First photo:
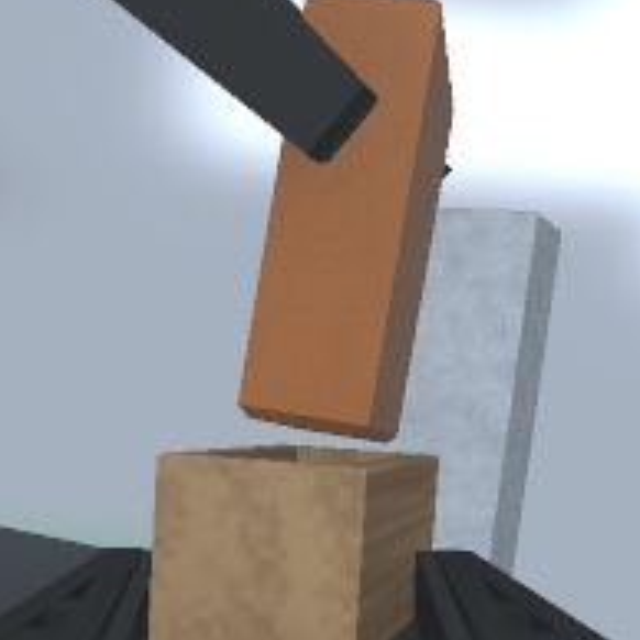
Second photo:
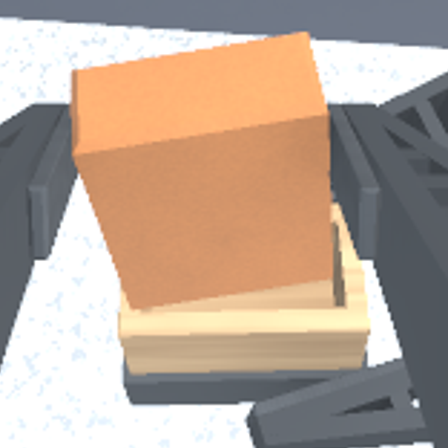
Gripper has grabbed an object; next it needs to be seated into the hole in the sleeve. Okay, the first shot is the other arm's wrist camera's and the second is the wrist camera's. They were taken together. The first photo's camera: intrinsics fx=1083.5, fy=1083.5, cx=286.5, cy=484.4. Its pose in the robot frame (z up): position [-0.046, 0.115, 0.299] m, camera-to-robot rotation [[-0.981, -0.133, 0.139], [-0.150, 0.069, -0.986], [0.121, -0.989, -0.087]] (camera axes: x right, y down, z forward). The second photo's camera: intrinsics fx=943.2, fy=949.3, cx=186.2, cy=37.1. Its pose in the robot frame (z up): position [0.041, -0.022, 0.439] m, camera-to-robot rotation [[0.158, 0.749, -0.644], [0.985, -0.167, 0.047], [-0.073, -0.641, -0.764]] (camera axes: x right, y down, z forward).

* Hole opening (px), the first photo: (315, 454)
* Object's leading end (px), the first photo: (324, 432)
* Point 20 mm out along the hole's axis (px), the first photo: (326, 282)
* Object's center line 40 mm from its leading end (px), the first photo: (382, 97)
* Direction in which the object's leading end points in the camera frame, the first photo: [-0.17, 0.98, 0.04]
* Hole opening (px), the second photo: (240, 266)
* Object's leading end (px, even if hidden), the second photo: (226, 258)
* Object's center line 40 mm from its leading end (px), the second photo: (198, 113)
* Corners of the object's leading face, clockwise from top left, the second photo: (134, 242), (310, 214), (324, 276), (139, 306)
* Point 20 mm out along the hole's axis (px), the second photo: (239, 213)
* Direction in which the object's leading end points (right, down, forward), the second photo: [0.13, 0.66, 0.74]
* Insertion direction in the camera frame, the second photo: [0.06, 0.59, 0.80]
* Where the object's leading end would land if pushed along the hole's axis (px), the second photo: (227, 265)
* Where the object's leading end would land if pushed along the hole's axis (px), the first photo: (323, 453)
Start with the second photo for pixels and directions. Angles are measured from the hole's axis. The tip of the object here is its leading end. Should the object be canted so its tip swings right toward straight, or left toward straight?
Left
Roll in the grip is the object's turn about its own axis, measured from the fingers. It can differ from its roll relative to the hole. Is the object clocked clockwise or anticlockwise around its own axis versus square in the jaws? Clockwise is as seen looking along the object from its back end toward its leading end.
Anticlockwise
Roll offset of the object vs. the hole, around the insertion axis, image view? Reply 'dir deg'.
ccw 6
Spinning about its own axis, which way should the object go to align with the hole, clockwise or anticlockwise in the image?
It should go clockwise.
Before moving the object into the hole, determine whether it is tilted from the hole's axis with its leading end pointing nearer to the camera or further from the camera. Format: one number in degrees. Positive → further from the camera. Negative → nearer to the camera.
-5
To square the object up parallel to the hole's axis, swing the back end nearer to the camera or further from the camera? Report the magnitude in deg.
Nearer, 5 degrees
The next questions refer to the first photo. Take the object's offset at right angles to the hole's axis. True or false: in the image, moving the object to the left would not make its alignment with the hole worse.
True
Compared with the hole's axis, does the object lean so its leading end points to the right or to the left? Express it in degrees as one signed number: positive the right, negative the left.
-6
